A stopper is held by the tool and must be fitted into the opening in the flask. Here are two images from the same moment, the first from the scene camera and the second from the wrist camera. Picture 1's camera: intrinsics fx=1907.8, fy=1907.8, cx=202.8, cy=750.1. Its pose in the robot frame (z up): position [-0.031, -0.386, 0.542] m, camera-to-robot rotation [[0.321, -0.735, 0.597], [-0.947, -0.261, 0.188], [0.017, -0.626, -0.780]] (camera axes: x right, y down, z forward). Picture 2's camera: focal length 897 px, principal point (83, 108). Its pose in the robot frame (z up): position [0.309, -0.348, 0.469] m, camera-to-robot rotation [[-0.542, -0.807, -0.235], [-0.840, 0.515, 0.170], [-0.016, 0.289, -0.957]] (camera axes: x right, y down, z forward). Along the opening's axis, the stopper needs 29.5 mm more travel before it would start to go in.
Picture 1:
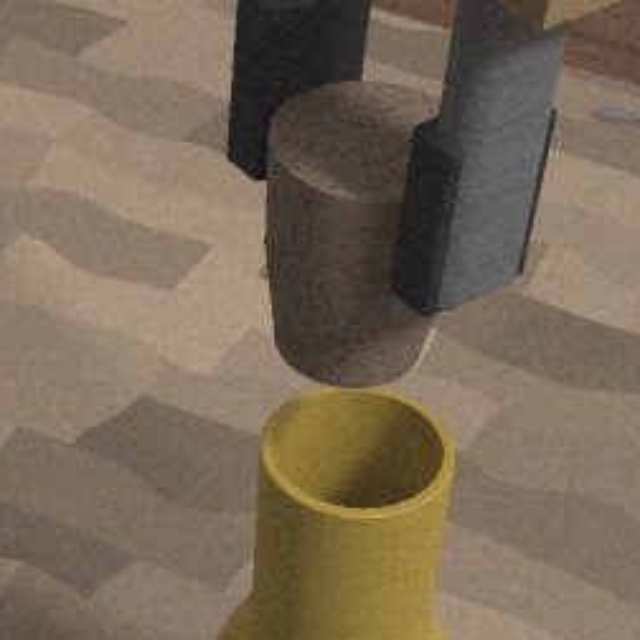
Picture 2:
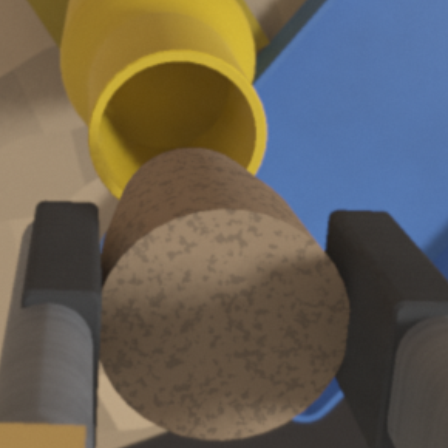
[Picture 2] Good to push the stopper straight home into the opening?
No. Shift the stopper 1.4 mm right and 5.4 mm closer to the camera. Then push it straight in.
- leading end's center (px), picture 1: (347, 340)
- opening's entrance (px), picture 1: (357, 448)
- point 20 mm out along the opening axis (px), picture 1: (366, 368)
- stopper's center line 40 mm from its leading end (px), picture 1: (373, 150)
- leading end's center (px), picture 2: (189, 217)
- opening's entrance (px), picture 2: (177, 137)
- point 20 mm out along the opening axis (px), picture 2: (185, 170)
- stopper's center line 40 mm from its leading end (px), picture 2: (220, 322)
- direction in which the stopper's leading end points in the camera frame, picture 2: [0.00, -0.26, 0.97]
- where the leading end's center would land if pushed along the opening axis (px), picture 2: (176, 162)
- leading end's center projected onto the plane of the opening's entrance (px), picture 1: (336, 460)
